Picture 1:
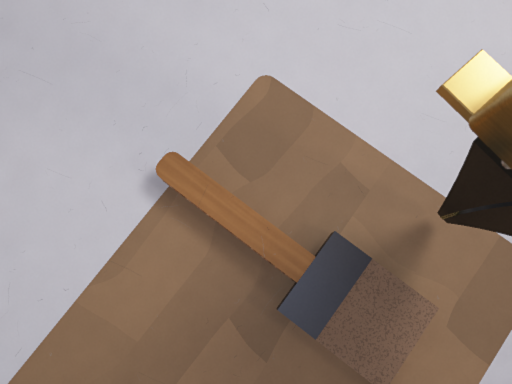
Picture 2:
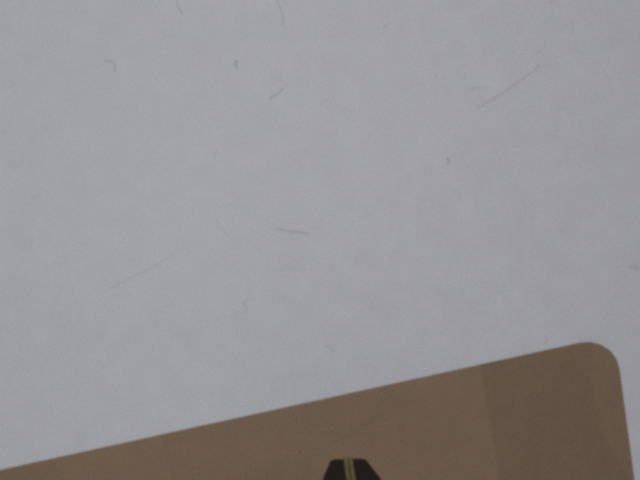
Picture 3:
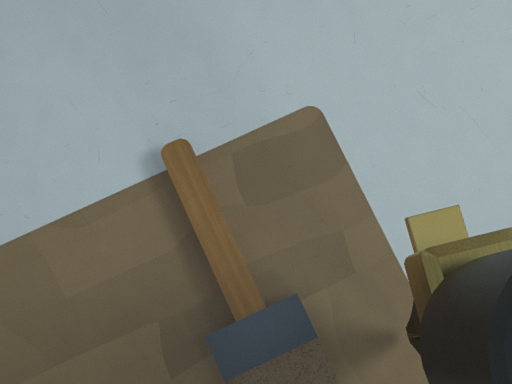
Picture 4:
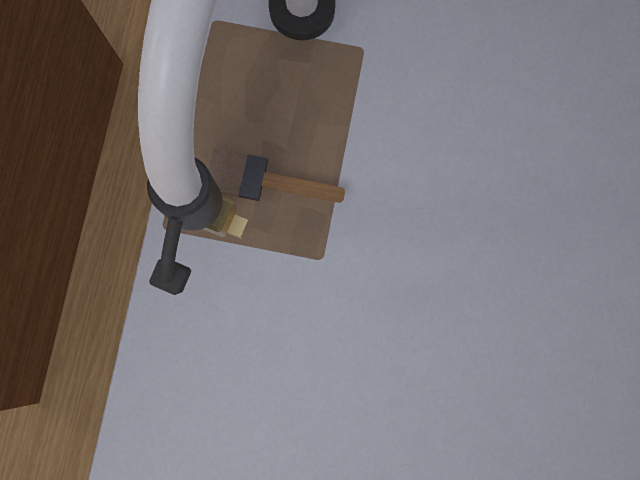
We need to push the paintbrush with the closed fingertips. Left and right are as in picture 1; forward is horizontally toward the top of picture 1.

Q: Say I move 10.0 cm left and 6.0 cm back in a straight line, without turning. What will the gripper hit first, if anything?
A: The paintbrush
